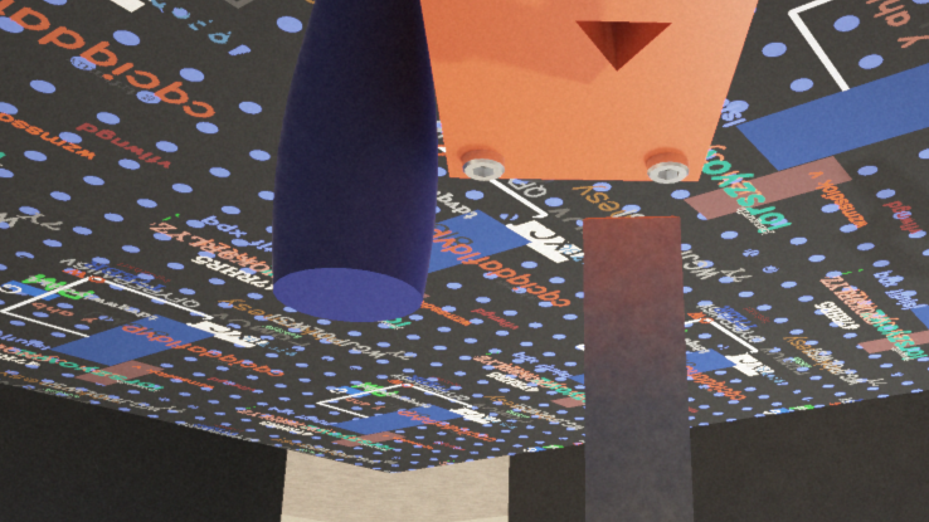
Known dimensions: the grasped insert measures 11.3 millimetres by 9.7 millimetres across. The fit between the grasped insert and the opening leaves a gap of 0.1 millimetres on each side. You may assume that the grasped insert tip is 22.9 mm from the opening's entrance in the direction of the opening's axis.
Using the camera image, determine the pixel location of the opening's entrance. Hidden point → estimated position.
(621, 39)

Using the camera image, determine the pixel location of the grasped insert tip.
(630, 227)

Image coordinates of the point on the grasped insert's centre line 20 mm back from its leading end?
(635, 388)

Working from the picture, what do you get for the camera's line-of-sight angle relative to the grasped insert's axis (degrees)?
64

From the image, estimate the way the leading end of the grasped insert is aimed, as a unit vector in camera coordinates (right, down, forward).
[-0.01, -0.94, 0.33]

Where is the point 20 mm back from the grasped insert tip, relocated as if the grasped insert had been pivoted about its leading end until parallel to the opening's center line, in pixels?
(635, 388)

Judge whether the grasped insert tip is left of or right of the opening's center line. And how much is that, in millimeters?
0.6 mm right

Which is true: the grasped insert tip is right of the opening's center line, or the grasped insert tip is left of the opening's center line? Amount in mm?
0.6 mm right

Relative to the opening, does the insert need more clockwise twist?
Yes.

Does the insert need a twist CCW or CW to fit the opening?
It needs a 4° twist CW.

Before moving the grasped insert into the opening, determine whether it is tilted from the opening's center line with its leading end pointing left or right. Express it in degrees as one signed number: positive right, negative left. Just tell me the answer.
0

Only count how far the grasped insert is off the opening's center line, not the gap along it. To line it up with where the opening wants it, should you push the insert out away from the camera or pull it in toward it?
Pull in

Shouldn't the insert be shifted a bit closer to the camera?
Yes
